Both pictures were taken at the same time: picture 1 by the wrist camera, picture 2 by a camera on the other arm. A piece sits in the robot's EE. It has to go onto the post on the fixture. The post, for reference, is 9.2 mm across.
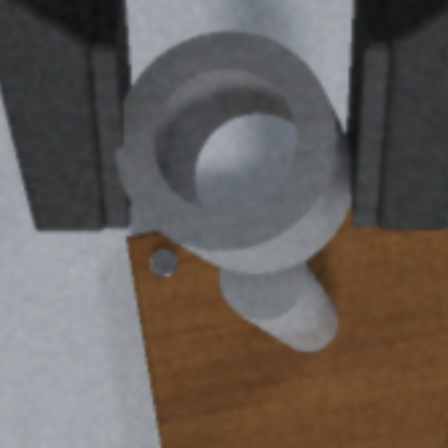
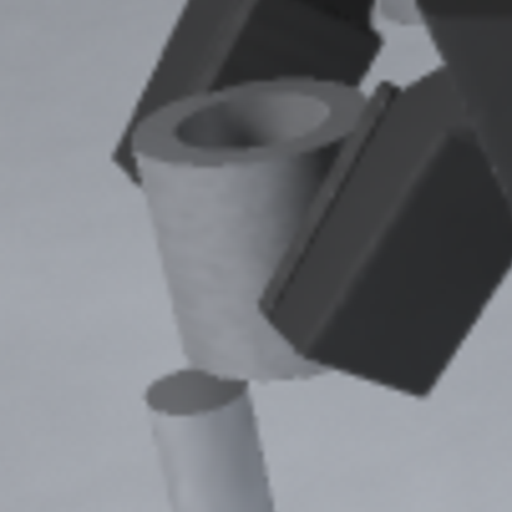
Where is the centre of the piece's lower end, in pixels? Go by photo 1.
(257, 176)

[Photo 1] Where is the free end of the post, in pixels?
(262, 277)

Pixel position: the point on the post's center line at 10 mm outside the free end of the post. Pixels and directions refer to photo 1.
(252, 267)

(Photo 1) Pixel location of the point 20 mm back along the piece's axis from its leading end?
(225, 141)

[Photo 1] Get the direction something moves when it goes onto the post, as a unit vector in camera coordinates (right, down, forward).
[0.13, 0.17, 0.98]

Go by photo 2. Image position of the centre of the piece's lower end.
(297, 331)

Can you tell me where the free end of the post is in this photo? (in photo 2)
(196, 390)

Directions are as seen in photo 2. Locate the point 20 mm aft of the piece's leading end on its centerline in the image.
(253, 127)

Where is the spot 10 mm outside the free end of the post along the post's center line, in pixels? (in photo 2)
(173, 291)

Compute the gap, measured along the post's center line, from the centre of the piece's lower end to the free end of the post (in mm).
2.3 mm

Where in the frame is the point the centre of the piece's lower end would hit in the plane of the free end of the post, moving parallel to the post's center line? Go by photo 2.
(301, 353)

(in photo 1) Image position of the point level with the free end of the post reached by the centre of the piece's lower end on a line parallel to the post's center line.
(259, 179)

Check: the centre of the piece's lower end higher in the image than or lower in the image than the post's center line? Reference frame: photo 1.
Higher

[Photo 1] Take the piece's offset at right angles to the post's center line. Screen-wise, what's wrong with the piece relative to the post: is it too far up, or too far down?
It's too far up on the screen.
